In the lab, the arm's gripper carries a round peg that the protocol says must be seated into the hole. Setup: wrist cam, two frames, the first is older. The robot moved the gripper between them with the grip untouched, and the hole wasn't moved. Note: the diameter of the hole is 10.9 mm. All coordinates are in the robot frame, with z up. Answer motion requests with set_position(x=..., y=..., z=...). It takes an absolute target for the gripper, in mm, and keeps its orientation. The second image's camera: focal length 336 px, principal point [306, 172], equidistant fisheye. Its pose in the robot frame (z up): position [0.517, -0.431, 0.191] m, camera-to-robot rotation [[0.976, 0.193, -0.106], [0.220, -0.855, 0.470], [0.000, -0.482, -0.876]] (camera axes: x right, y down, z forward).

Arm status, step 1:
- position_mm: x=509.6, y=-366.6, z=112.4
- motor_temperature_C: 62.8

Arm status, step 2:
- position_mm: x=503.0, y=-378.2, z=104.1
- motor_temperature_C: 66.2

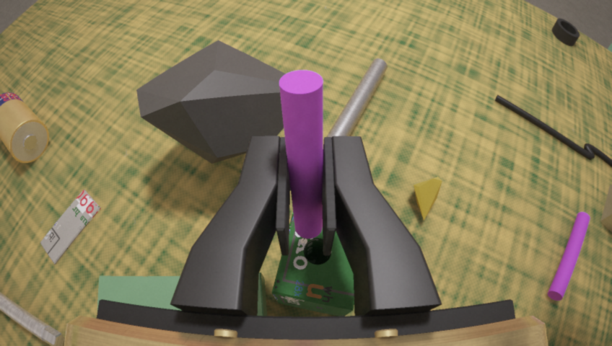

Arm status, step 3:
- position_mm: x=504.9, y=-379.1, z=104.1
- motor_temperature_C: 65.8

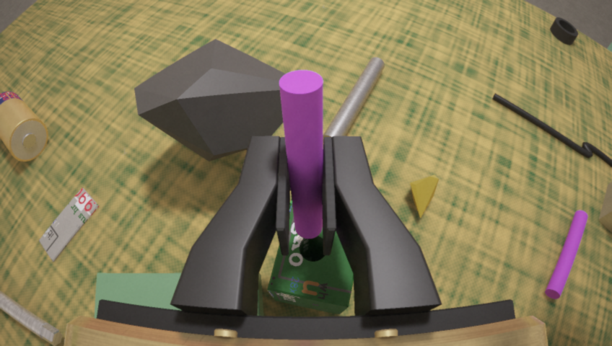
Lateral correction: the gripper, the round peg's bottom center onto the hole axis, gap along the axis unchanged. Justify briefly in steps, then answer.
Now at x=504.9, y=-379.1, z=104.1
Move by x=2.7, y=-3.7, z=0.0
x: 504.9 + 2.7 = 507.6
y: -379.1 - 3.7 = -382.8
z: 104.1 + 0.0 = 104.1
So: set_position(x=507.6, y=-382.8, z=104.1)
